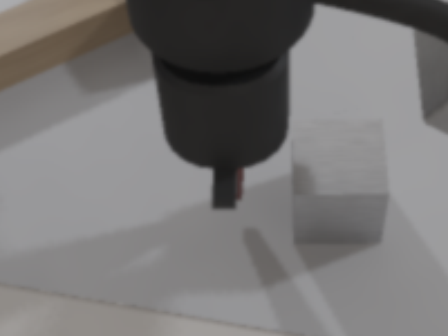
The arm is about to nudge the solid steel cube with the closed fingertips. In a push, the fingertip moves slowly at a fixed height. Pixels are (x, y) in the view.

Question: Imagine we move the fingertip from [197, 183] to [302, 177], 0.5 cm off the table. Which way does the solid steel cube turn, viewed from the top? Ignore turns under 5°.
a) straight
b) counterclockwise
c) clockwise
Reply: c
